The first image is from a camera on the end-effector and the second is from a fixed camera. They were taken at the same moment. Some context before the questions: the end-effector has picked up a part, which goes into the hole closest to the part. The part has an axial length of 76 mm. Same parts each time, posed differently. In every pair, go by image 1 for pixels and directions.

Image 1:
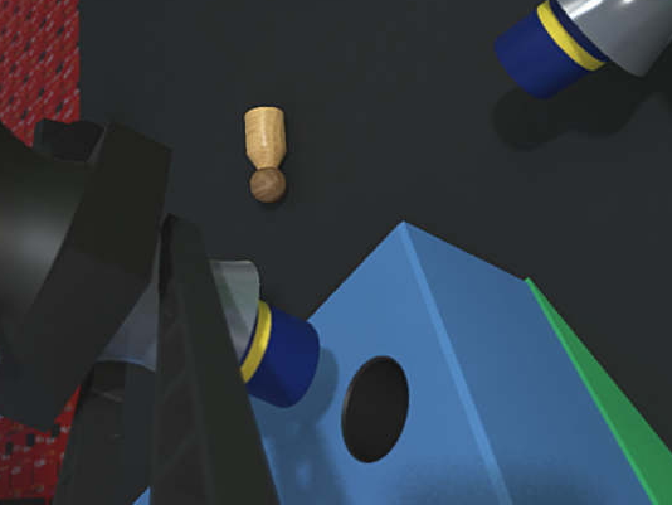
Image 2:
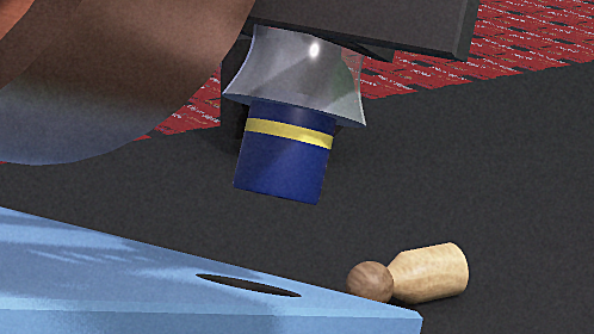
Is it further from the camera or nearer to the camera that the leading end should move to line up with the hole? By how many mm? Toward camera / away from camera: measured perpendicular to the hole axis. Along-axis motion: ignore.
2 mm nearer
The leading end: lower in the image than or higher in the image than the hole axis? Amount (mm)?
2 mm higher

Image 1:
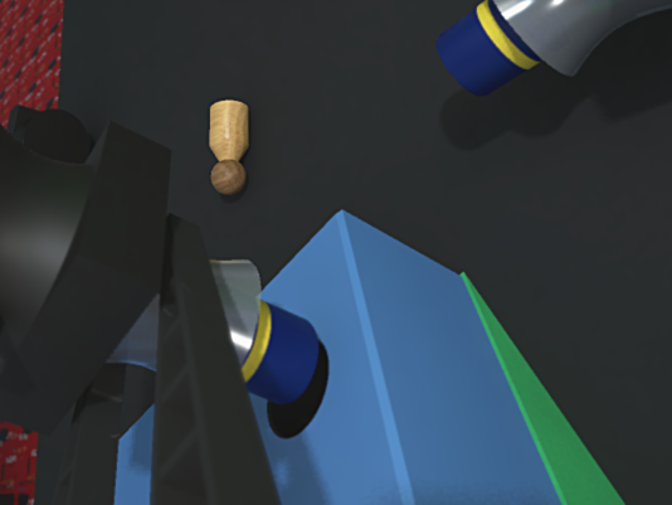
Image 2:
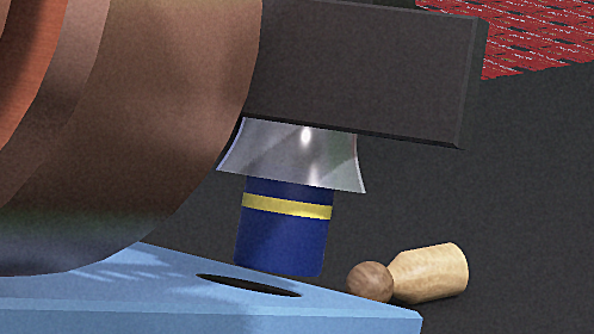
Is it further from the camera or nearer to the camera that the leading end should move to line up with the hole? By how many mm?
3 mm further
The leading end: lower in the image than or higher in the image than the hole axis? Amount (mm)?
4 mm higher

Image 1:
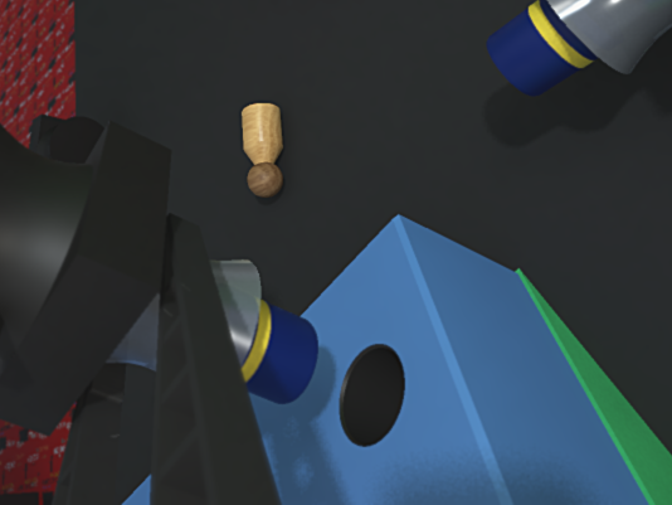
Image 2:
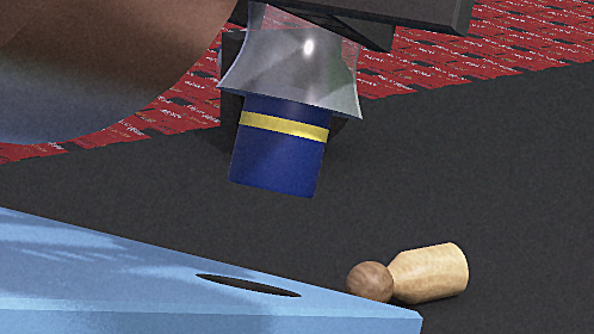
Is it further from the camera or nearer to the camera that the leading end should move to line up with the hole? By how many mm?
0 mm
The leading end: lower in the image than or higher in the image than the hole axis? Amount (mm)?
0 mm

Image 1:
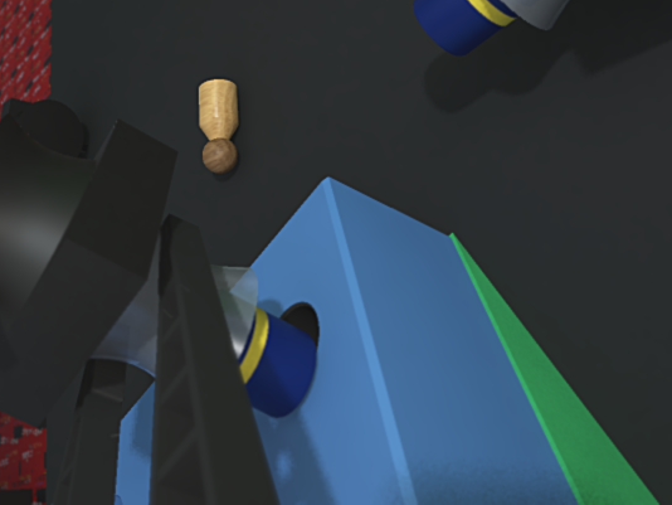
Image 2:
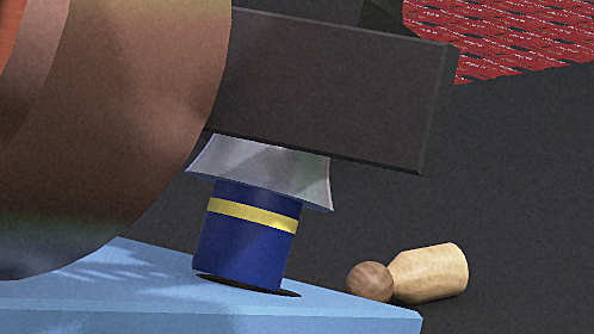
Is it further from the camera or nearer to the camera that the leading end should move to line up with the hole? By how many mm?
6 mm further
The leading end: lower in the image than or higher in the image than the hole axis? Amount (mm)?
5 mm lower
